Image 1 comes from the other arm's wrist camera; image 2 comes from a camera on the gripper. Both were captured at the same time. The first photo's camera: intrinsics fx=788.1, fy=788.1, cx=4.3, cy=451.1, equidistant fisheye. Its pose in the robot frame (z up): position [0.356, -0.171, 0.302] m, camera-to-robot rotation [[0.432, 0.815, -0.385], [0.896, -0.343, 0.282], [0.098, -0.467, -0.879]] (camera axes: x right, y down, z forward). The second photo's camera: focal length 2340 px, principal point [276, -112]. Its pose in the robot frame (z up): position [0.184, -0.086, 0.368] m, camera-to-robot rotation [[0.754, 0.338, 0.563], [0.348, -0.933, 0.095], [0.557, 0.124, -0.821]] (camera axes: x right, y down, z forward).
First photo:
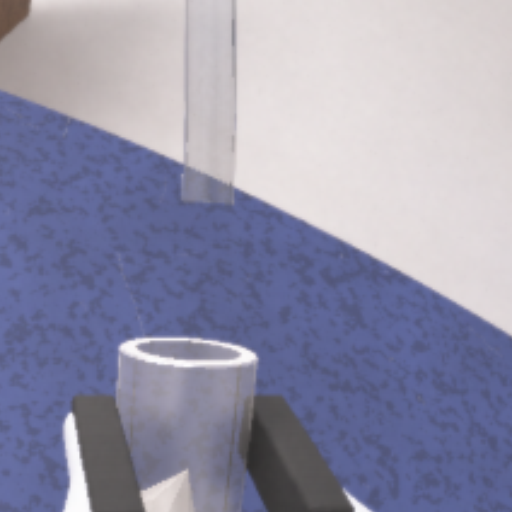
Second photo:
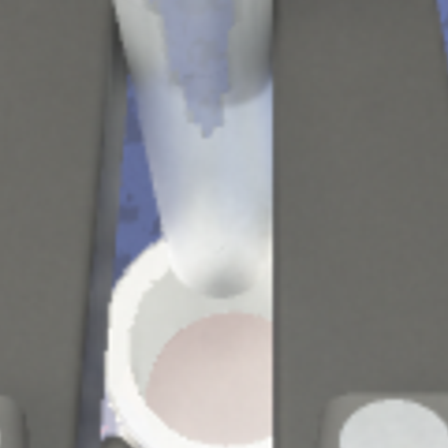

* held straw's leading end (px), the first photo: [208, 202]
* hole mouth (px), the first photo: [188, 350]
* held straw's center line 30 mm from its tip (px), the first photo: [210, 19]
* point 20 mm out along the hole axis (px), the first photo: [195, 224]
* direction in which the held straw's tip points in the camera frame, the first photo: [0.00, 0.95, 0.32]
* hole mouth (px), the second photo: [227, 345]
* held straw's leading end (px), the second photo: [220, 244]
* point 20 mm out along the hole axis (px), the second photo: [223, 301]
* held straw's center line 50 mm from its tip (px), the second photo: [201, 65]
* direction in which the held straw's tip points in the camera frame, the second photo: [0.00, 0.35, 0.94]
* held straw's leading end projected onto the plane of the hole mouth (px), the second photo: [226, 303]
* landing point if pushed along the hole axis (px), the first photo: [200, 347]
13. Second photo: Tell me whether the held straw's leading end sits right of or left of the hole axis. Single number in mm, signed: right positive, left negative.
0
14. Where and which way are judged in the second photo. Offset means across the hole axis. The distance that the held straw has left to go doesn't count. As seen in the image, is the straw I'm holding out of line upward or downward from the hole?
upward
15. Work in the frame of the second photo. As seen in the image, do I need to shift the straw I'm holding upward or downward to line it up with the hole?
downward
